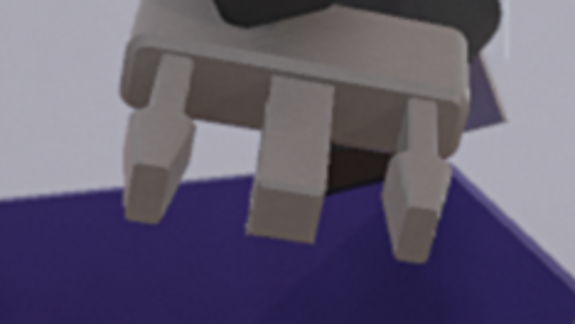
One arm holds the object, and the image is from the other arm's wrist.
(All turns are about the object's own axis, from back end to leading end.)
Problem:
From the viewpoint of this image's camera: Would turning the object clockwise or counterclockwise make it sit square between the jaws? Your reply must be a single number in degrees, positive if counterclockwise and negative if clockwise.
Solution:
30
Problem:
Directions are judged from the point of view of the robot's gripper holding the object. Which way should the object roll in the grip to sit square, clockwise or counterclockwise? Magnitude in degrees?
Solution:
clockwise, 30 degrees
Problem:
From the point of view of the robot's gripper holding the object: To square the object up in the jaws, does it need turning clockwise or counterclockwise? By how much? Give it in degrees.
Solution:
clockwise, 30 degrees
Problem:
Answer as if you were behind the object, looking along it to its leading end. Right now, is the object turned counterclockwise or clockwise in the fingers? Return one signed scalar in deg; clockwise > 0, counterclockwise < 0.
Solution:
-30
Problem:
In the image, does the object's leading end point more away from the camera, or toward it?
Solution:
toward
